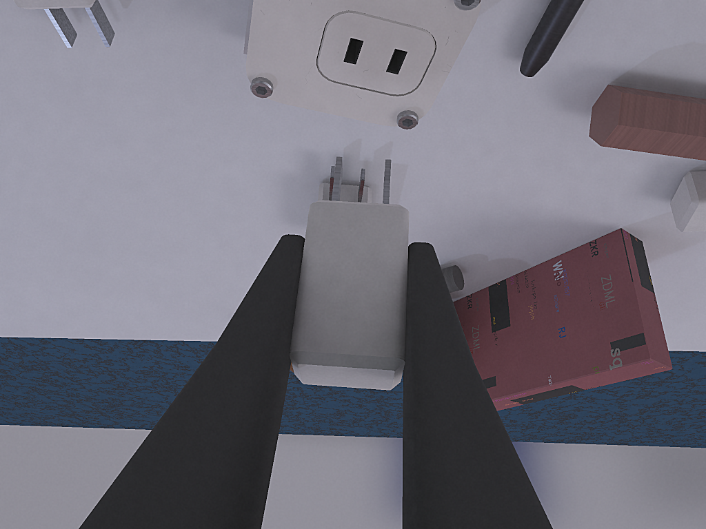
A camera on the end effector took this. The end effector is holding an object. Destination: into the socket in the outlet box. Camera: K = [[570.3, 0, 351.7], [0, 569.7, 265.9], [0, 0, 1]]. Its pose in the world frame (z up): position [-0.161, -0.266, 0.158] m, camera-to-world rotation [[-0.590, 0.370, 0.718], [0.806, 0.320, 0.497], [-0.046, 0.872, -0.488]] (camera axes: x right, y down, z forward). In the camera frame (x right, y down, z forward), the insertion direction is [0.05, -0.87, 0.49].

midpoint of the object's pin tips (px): [363, 164]
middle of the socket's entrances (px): [375, 56]
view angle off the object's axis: 50°
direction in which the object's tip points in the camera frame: [0.07, -0.87, 0.49]

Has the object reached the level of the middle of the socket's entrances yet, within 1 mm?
no
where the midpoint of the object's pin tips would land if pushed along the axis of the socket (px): [367, 74]

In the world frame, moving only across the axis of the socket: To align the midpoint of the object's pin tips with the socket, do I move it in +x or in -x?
-x

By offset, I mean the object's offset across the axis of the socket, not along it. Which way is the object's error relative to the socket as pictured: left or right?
Left

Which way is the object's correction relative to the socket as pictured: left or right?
Right

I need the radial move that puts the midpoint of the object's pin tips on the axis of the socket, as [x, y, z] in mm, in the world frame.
[-6.4, -2.4, 0.0]

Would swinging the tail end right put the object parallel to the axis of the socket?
yes

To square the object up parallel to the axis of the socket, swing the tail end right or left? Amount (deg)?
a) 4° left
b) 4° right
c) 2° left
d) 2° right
d

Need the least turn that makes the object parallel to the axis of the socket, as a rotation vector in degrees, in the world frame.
[-2, -1, 0]

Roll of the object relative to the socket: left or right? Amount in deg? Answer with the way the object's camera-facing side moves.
left, 15°

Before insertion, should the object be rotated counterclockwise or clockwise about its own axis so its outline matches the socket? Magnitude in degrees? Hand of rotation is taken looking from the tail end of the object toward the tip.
clockwise, 15°

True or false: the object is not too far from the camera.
False

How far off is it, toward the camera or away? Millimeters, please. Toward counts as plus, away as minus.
-6.6 mm

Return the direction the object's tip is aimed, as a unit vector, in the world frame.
[-0.01, 0.03, -1.00]
